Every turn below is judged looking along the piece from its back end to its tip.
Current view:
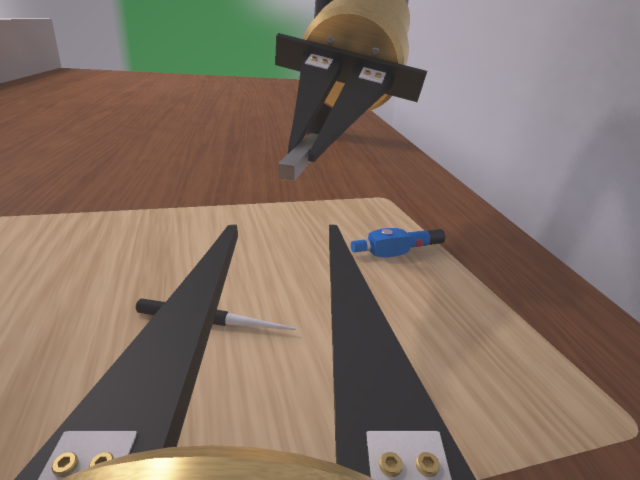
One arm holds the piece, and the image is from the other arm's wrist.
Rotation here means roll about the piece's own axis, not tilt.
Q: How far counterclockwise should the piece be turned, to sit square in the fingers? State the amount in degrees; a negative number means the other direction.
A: 9
